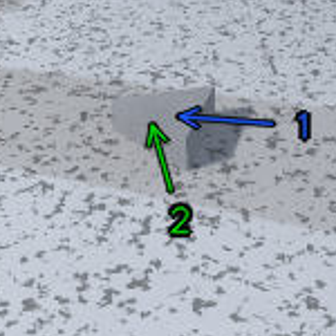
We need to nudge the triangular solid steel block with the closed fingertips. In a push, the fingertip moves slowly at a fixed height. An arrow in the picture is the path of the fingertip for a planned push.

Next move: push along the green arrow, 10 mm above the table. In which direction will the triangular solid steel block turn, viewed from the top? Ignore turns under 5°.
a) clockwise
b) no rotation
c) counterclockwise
b
